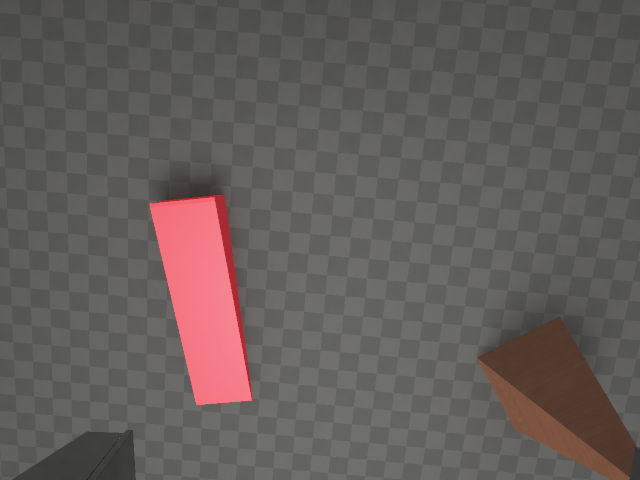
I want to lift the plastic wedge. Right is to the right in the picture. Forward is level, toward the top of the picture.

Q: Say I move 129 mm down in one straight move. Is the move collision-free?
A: Yes
